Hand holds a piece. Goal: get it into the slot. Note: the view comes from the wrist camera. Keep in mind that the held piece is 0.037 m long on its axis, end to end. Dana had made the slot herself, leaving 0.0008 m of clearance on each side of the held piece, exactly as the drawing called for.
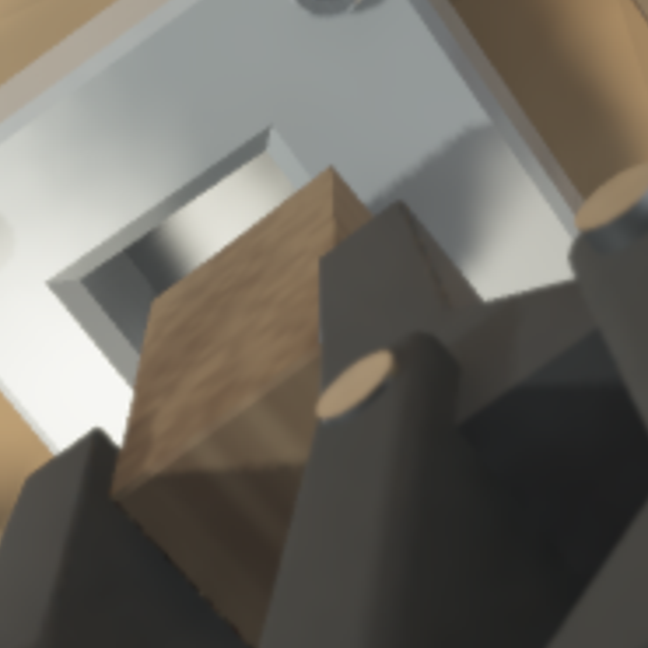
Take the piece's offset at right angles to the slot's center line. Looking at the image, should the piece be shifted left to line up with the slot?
Yes

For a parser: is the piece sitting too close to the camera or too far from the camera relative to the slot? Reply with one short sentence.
It is too close to the camera.

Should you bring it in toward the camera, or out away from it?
Out away from it

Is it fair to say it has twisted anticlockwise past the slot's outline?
Yes

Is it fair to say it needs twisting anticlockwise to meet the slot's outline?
No

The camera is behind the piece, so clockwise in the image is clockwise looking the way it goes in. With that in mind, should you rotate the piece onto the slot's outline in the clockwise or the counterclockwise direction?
Rotate it in the clockwise direction.
